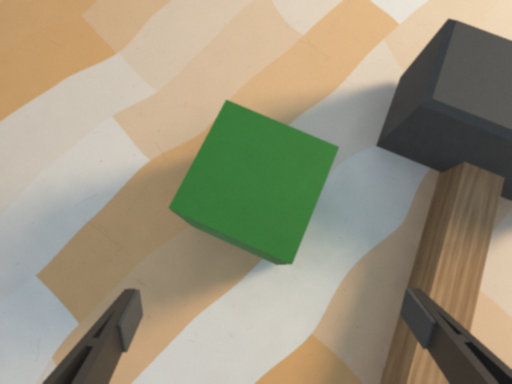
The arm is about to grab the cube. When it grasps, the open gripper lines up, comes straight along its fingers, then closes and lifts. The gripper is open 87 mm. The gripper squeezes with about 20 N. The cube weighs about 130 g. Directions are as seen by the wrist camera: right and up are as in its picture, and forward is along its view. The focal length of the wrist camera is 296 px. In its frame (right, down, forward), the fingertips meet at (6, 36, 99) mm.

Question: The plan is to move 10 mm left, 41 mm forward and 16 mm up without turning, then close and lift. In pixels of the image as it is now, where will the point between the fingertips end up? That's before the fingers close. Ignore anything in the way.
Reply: (247, 234)

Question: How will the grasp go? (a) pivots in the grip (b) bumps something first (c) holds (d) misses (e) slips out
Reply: e

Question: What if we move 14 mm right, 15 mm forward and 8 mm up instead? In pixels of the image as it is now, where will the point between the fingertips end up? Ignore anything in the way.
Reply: (308, 266)

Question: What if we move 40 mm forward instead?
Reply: (268, 269)

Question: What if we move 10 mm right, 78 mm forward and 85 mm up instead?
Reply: (283, 111)
